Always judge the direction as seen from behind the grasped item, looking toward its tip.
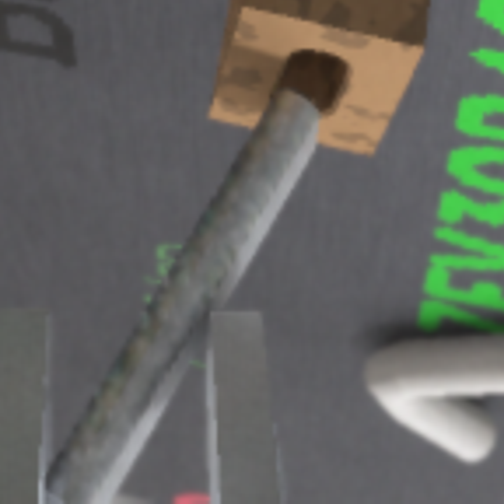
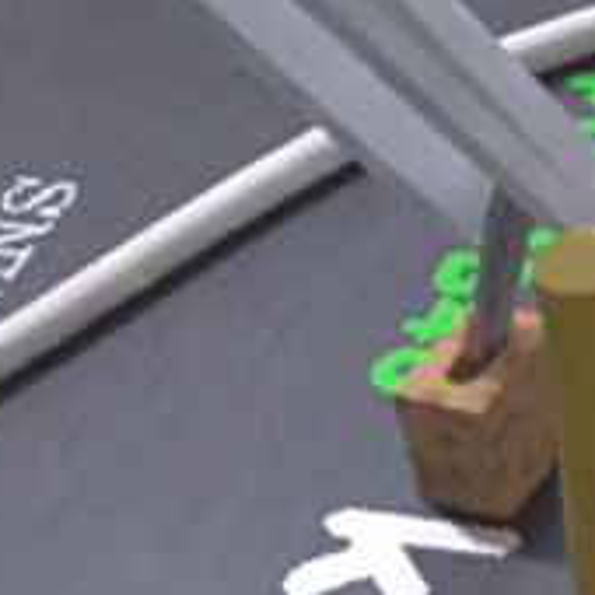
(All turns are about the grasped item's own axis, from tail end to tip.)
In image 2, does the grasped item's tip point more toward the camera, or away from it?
away
